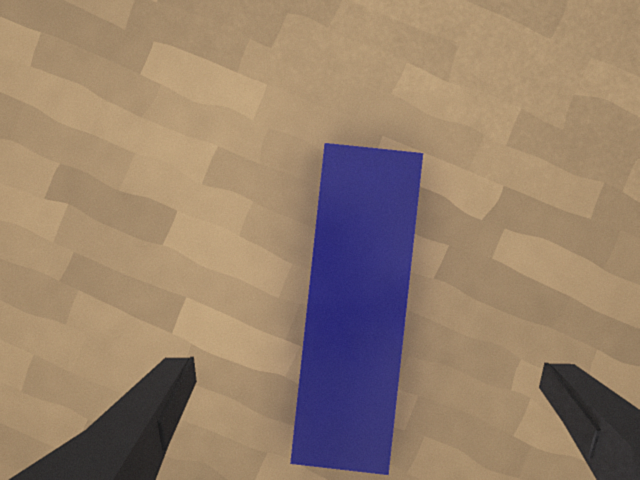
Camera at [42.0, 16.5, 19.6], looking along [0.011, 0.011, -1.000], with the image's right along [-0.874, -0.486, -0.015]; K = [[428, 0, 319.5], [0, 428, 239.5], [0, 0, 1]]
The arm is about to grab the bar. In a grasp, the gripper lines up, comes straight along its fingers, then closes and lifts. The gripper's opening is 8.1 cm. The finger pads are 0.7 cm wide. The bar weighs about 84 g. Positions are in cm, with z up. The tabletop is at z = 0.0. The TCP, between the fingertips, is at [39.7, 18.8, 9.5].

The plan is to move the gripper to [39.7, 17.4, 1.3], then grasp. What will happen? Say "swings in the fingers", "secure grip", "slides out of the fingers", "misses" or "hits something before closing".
secure grip

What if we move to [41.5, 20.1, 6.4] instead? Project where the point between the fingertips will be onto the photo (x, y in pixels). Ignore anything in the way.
[285, 348]

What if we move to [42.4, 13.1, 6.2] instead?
[369, 135]
